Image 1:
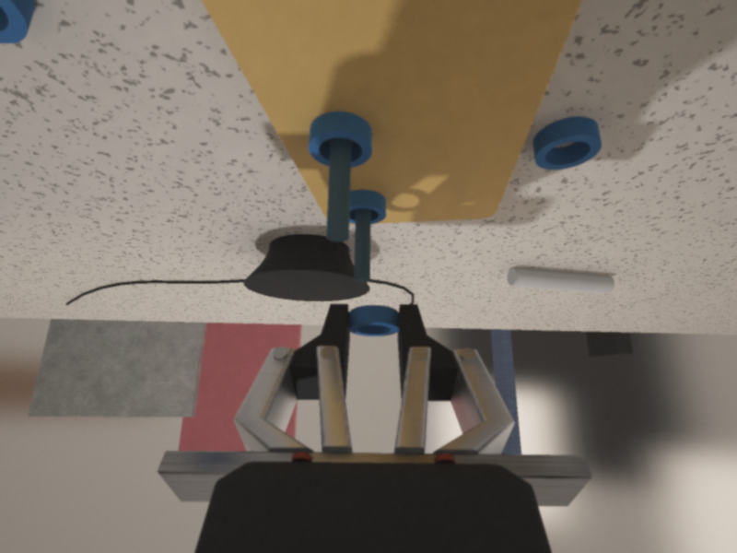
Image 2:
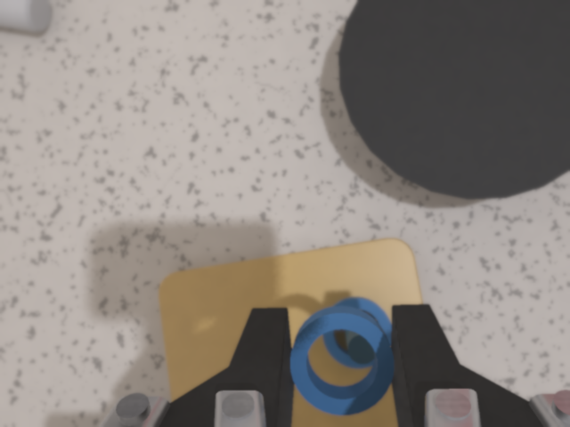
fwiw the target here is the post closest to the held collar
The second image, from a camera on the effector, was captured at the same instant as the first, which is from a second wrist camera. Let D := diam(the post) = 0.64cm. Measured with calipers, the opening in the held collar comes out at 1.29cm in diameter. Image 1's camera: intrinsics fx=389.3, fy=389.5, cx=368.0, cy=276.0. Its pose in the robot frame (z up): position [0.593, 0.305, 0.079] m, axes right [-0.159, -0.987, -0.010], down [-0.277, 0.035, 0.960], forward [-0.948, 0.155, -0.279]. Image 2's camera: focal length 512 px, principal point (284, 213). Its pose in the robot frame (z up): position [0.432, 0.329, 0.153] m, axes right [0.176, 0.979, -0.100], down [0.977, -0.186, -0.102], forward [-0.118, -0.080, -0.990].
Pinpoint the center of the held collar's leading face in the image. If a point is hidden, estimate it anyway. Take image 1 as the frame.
(373, 312)

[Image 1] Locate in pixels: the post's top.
(362, 280)

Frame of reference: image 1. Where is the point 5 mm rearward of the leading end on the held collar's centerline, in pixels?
(373, 325)

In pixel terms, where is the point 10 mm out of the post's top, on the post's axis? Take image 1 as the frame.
(361, 306)

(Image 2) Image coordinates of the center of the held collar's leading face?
(341, 353)

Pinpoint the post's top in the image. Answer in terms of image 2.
(362, 349)

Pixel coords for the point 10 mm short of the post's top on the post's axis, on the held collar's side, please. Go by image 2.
(364, 357)

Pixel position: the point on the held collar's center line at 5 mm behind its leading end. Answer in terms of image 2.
(341, 361)

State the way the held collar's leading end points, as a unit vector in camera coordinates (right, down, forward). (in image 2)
[0.10, -0.03, 0.99]

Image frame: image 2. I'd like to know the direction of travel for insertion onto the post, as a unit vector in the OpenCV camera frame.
[0.10, 0.10, 0.99]

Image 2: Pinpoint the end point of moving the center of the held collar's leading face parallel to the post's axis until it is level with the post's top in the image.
(340, 343)

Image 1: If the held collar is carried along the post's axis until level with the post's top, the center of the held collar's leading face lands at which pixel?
(374, 281)

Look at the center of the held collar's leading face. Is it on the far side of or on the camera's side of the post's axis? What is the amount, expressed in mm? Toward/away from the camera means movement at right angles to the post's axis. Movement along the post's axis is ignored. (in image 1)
Far side, 1.2 mm

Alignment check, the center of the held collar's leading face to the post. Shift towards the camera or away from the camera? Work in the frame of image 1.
Towards

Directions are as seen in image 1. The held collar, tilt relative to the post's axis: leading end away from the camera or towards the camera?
Away

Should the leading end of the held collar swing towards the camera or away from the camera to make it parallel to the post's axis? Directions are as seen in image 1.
Towards
